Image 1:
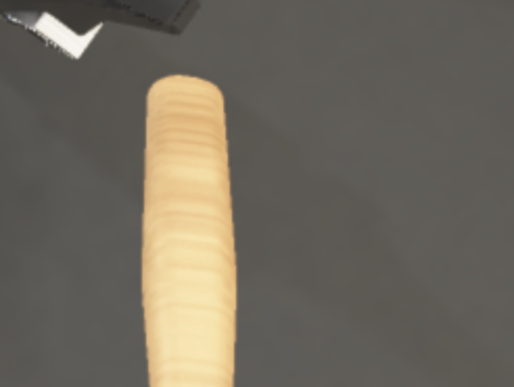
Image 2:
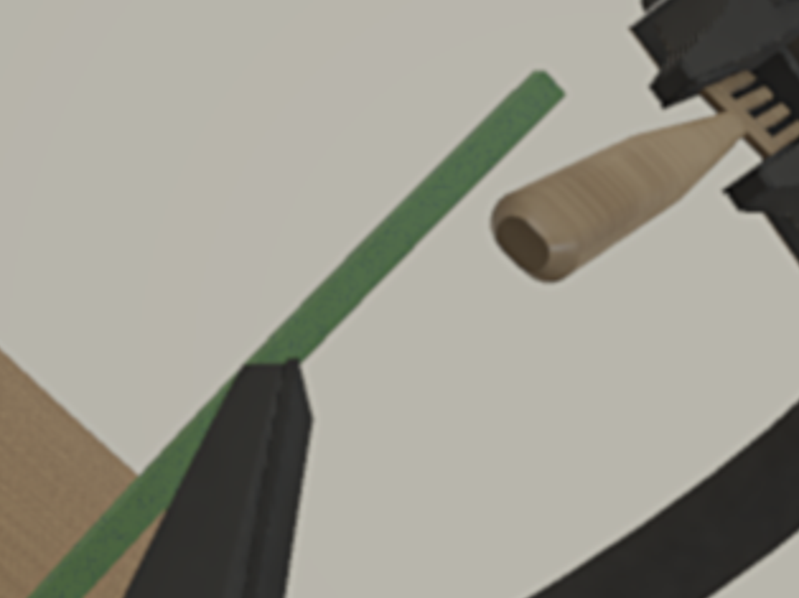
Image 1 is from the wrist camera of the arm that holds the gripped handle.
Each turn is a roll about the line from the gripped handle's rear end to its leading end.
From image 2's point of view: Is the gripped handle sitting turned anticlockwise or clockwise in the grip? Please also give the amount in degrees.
Anticlockwise, 10°
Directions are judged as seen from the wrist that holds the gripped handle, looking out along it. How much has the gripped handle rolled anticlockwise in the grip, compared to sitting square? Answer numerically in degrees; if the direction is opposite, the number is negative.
-10
